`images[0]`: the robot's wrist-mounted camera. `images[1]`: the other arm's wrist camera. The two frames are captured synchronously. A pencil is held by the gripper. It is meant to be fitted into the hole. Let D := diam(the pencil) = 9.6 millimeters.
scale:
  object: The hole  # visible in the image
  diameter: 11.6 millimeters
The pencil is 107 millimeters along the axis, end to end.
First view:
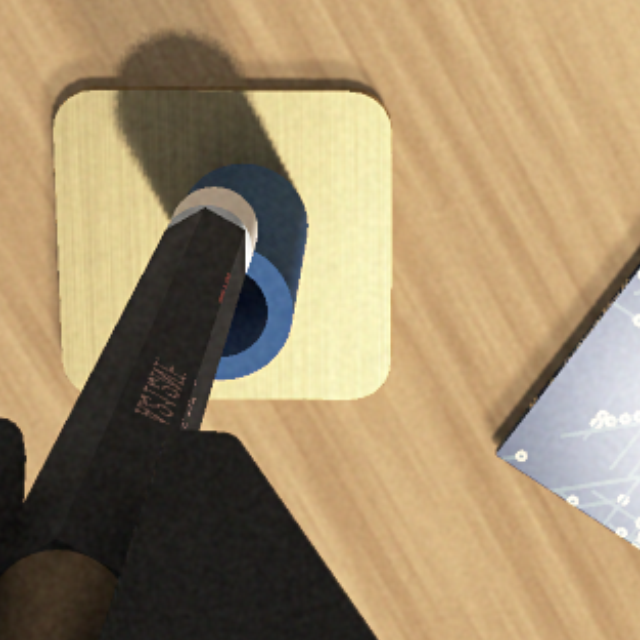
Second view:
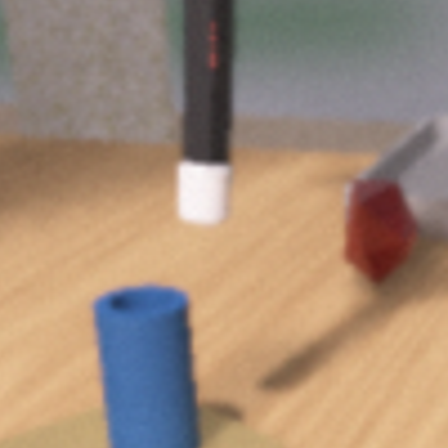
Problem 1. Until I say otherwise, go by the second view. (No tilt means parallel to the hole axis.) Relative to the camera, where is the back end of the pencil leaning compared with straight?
Away from the camera

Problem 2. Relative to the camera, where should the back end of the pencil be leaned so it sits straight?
Toward the camera

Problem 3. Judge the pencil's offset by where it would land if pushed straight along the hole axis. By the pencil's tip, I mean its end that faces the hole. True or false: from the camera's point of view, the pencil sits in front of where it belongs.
False

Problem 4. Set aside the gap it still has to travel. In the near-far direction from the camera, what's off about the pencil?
It's too far from the camera.

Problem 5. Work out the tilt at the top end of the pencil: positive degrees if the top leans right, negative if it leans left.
+6°
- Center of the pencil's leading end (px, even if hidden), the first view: [215, 227]
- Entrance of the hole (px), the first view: [219, 311]
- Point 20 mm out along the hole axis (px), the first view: [198, 384]
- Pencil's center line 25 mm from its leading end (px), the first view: [190, 289]
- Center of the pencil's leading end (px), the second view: [204, 220]
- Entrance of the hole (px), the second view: [140, 300]
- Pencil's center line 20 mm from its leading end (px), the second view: [207, 109]
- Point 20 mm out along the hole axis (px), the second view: [129, 192]
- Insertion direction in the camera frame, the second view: [0.02, 0.89, 0.47]
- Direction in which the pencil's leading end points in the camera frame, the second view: [-0.07, 0.91, 0.41]
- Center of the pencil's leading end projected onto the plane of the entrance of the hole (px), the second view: [209, 283]
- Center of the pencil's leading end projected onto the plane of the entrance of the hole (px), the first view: [226, 192]
